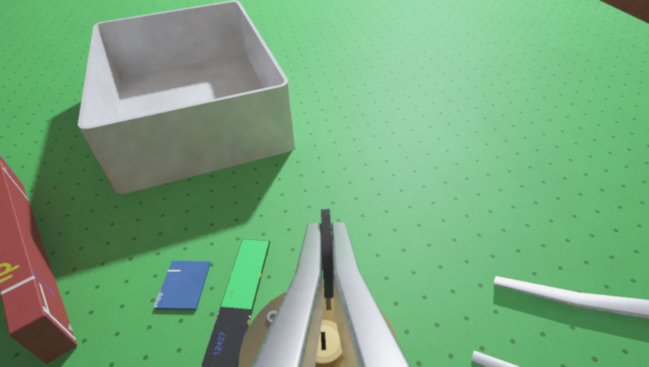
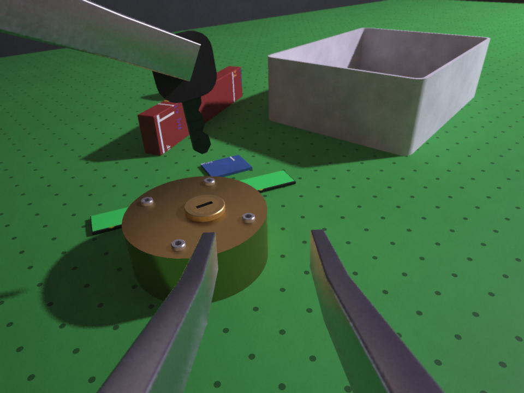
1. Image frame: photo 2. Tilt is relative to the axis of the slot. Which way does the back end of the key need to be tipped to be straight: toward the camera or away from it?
The back end needs to be tipped away from the camera.

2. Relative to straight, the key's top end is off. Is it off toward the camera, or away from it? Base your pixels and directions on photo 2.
toward

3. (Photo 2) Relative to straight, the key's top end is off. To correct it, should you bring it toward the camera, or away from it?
away

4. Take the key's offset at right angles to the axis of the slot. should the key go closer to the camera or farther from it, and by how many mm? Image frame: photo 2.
farther from the camera, 2.4 mm

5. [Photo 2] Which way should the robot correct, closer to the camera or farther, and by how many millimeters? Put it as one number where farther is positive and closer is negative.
+2.4 mm

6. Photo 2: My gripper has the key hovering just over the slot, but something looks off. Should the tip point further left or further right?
Further left.

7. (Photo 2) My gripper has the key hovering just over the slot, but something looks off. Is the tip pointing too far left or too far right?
Too far right.

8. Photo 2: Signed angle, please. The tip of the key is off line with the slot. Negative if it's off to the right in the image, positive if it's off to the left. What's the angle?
-5°

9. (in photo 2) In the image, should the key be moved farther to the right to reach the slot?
No

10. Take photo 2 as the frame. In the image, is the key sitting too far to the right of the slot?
Yes
